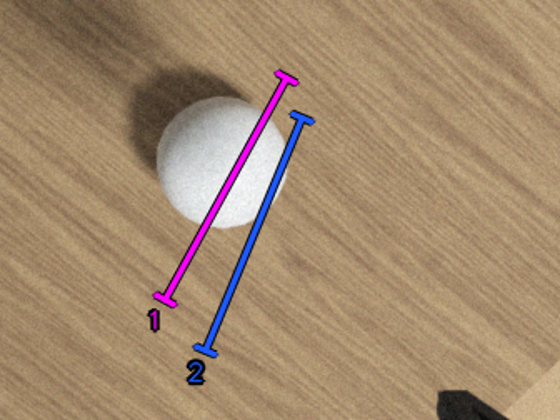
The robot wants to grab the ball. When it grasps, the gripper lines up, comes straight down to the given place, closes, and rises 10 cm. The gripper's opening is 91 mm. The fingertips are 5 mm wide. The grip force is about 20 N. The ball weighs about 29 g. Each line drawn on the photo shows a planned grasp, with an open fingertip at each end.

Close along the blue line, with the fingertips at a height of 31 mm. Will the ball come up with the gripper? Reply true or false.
false
